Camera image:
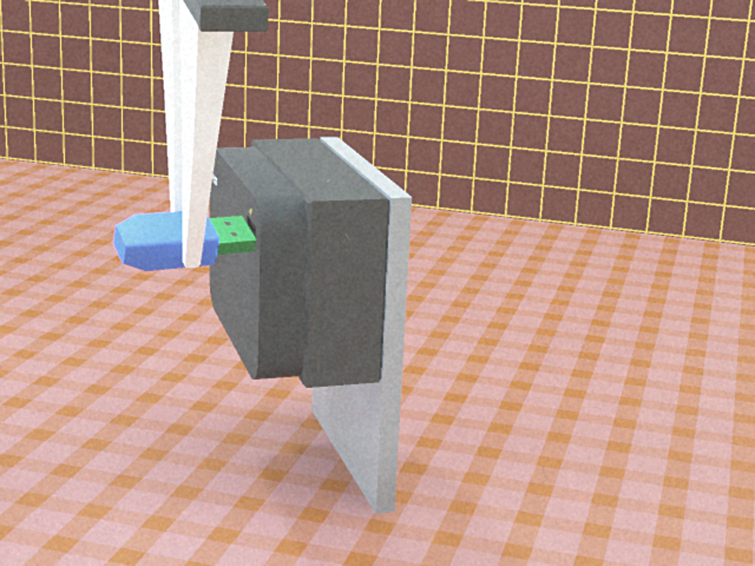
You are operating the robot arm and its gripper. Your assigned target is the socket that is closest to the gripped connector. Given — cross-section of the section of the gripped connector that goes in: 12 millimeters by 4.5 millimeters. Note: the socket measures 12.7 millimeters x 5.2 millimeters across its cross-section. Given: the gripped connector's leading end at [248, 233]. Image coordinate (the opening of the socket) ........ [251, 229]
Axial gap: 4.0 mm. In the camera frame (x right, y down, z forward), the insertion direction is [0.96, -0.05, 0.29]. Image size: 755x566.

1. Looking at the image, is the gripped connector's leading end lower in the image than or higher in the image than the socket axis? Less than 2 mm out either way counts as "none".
none
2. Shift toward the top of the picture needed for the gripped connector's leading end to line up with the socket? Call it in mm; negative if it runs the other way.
1
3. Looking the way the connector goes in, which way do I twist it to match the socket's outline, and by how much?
Counterclockwise, 20°
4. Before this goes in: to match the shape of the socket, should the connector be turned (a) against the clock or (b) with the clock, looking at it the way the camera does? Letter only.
a
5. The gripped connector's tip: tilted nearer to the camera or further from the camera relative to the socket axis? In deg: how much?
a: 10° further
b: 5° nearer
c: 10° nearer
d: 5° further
a
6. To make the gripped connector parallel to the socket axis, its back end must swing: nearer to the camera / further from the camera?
further
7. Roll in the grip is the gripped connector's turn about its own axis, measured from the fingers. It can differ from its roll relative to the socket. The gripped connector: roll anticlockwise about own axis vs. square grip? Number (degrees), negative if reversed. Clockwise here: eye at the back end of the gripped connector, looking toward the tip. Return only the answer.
-12
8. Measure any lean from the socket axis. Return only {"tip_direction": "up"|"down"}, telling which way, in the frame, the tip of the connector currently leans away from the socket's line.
{"tip_direction": "up"}
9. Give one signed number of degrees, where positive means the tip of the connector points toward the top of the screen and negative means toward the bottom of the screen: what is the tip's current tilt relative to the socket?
2
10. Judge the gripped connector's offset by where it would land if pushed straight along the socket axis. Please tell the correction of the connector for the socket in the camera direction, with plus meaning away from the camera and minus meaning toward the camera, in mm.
+14 mm
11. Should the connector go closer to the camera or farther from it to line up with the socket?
Farther
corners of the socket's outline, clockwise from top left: [247, 215], [255, 226], [255, 243], [247, 231]
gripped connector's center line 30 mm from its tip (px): [148, 242]
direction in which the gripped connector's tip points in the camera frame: [0.88, -0.10, 0.46]
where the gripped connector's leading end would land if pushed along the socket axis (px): [261, 233]
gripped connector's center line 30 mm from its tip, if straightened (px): [144, 237]
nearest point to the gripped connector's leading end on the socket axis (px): [238, 229]
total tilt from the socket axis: 11°
